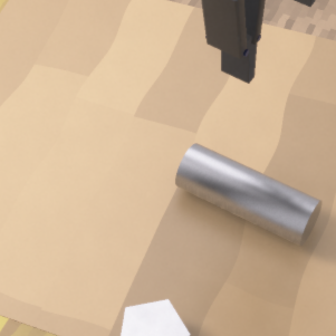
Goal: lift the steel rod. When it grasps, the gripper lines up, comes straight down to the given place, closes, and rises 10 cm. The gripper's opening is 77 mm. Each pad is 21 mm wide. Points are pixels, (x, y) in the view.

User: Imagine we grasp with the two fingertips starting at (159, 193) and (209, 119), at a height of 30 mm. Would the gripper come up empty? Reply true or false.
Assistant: true
